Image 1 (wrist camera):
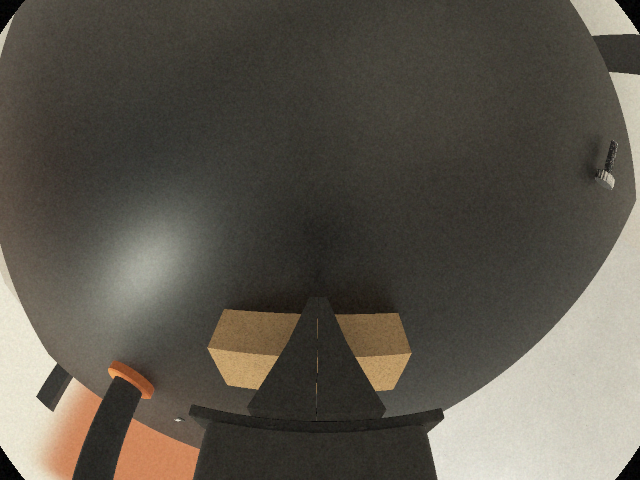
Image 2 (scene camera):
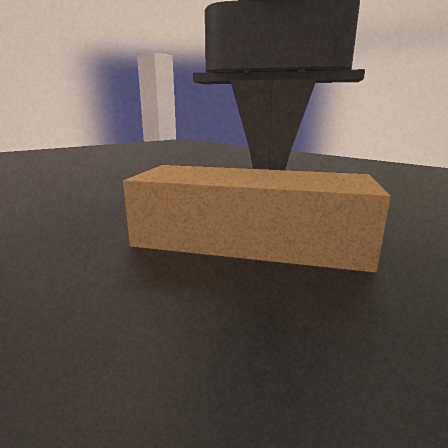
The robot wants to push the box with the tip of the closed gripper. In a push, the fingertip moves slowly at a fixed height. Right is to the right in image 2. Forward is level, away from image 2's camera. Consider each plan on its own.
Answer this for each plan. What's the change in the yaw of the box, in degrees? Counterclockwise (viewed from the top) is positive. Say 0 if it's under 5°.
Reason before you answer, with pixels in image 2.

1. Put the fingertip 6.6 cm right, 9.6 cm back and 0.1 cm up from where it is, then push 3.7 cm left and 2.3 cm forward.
Center of mass: (251, 209)
Path: (431, 254) to (337, 236)
Looking along the push, its line passes 0.2 cm right of the center of mass.
That leaves almost no lever to turn it.
Answer: 0

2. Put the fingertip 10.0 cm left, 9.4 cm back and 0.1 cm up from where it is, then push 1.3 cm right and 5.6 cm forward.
Center of mass: (251, 209)
Path: (87, 251) to (142, 215)
Looking along the push, its line passes 7.0 cm left of the center of mass.
Pushing on the left turns it clockwise.
Answer: -17

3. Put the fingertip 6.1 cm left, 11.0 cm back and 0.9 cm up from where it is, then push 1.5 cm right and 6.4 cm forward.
Center of mass: (251, 209)
Path: (160, 251) to (204, 208)
Looking along the push, its line passes 2.8 cm left of the center of mass.
Pushing on the left turns it clockwise.
Answer: -20

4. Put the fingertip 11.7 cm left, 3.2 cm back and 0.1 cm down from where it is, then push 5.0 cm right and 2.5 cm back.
Center of mass: (251, 209)
Path: (99, 216) to (167, 230)
Looking along the push, its line passes 3.2 cm right of the center of mass.
Pushing on the right turns it counterclockwise.
Answer: 7

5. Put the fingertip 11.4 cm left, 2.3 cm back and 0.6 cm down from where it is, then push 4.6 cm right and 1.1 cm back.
Center of mass: (251, 209)
Path: (109, 218) to (173, 224)
The line of the push goes through the center of mass.
That leaves almost no lever to turn it.
Answer: 0

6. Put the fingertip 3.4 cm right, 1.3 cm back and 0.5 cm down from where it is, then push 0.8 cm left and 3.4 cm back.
Center of mass: (251, 209)
Path: (317, 213) to (319, 230)
Looking along the push, its line passes 4.3 cm left of the center of mass.
Pushing on the left turns it clockwise.
Answer: -19

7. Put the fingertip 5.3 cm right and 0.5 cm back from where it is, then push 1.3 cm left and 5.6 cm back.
Center of mass: (251, 209)
Path: (340, 203) to (350, 230)
Looking along the push, its line passes 5.9 cm left of the center of mass.
Pushing on the left turns it clockwise.
Answer: -24

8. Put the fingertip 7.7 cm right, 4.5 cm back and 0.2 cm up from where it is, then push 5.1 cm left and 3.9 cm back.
Center of mass: (251, 209)
Path: (399, 219) to (340, 243)
Looking along the push, its line passes 5.6 cm left of the center of mass.
Pushing on the left turns it clockwise.
Answer: -19
